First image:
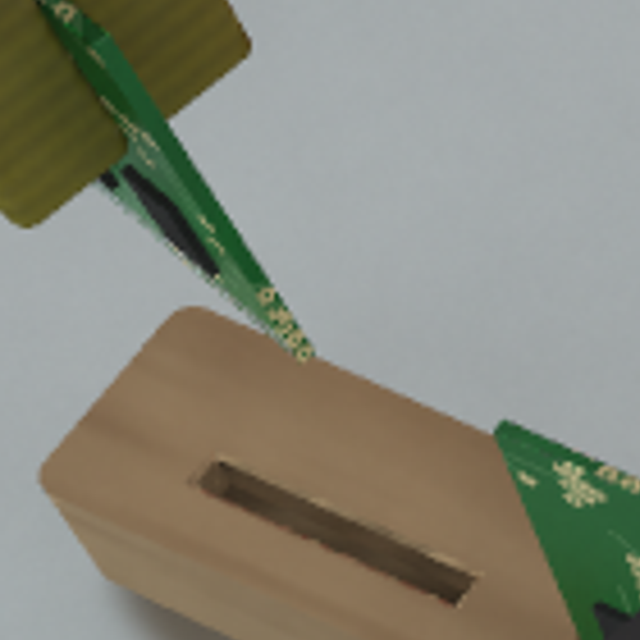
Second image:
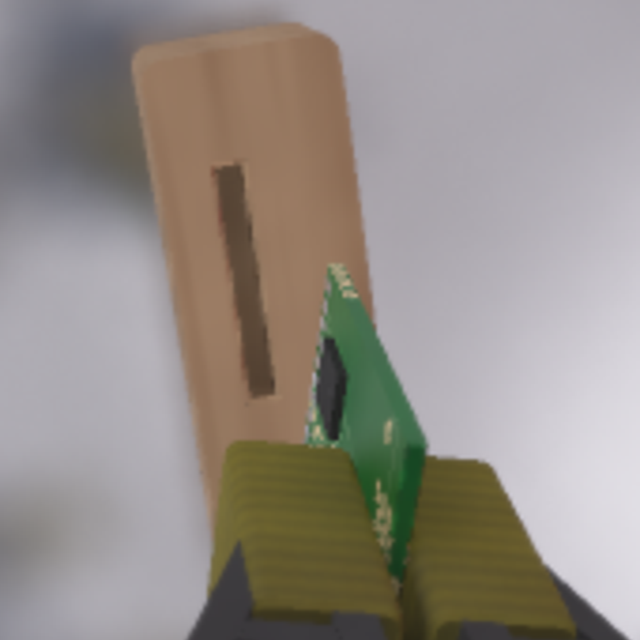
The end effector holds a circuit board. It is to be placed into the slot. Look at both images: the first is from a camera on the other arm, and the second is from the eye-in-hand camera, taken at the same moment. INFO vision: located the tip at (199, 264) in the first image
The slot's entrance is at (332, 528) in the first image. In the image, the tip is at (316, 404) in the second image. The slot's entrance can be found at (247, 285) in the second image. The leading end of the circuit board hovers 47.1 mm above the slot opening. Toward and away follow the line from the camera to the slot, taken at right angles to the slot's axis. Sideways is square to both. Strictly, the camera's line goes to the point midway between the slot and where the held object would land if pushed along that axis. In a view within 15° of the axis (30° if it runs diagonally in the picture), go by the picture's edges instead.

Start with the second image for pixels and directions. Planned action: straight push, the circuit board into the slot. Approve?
Not yet. Tilt the circuit board's back end 4° right, pivoting on its tip. Twist it 15° counterclockwise, as seen from its back end. Then slide it straight in.
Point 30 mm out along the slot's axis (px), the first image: (247, 370)
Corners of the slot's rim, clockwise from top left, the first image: (214, 455), (475, 574), (454, 602), (192, 482)
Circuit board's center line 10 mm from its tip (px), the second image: (326, 440)
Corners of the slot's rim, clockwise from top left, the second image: (215, 168), (242, 164), (277, 396), (251, 400)
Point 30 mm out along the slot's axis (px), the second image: (284, 352)
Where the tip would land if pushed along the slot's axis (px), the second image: (251, 286)
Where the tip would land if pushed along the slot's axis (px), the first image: (338, 525)
